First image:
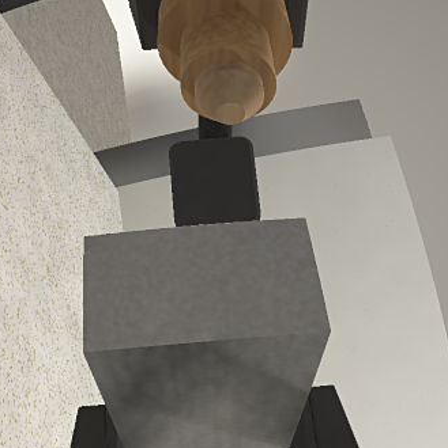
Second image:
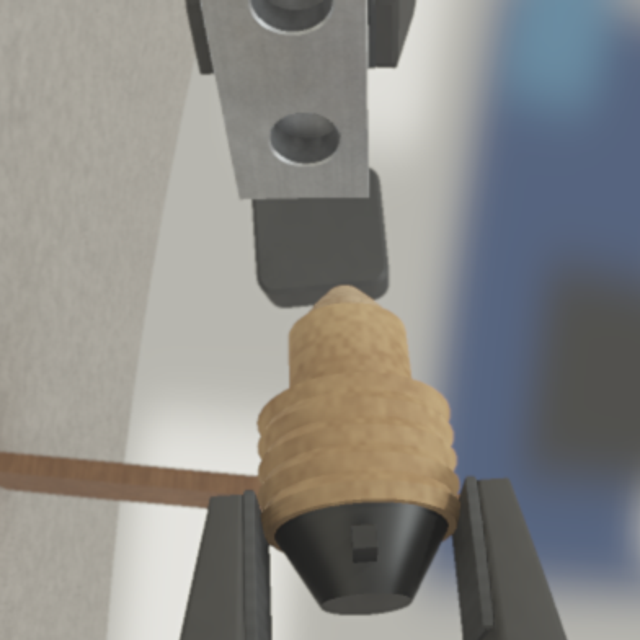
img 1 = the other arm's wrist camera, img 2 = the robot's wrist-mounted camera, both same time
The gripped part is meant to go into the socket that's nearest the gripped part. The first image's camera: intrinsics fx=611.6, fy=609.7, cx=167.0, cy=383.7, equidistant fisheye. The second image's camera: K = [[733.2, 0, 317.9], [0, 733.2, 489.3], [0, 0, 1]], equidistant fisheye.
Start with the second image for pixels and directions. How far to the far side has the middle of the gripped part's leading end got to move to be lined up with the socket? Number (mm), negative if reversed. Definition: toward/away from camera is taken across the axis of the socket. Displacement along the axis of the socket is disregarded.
0.6
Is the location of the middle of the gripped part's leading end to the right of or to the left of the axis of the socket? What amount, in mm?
right, 7.9 mm
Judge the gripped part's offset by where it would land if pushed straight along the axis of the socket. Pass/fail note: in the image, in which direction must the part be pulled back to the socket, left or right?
Left
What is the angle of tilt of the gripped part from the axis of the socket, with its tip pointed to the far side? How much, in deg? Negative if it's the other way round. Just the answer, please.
1
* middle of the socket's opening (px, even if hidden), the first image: [207, 294]
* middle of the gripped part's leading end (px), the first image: [230, 114]
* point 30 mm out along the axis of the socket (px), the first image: [190, 147]
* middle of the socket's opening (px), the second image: [304, 140]
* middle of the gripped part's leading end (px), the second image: [343, 296]
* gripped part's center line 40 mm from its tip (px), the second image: [362, 538]
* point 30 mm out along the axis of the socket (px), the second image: [296, 258]
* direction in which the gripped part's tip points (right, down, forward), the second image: [-0.04, -0.92, 0.39]
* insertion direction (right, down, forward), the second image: [0.04, -0.92, 0.38]
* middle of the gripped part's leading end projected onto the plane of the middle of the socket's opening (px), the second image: [346, 140]
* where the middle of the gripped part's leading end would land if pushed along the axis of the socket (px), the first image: [263, 289]
